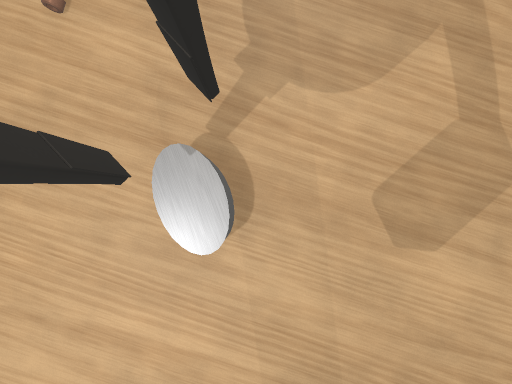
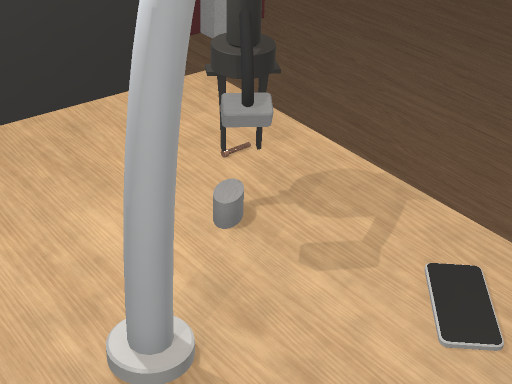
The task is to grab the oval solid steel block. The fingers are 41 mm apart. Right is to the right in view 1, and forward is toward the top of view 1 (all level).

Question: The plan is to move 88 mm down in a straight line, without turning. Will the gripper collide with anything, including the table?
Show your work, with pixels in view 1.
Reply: Path of the gripper's tip: [159, 126] to [200, 156]
Height above the table: 89 mm to 0 mm
After 51 mm, a finger hits the oval solid steel block at [168, 182].
Answer: Yes
